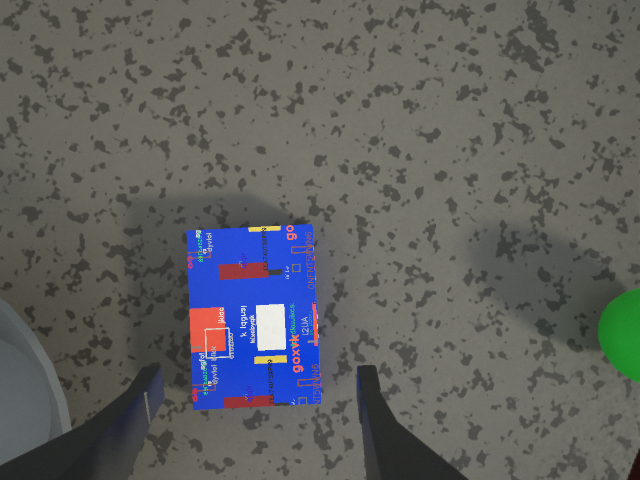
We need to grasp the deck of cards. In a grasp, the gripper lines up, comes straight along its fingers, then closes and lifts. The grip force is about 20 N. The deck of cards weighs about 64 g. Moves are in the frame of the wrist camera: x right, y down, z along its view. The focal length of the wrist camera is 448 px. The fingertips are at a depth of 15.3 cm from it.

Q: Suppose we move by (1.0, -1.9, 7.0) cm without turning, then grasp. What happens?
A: A finger hits the deck of cards on the way in.

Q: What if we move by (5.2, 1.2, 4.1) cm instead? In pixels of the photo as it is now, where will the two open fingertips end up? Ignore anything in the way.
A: (316, 379) and (469, 378)

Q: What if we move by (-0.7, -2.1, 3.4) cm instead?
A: (174, 305) and (332, 304)
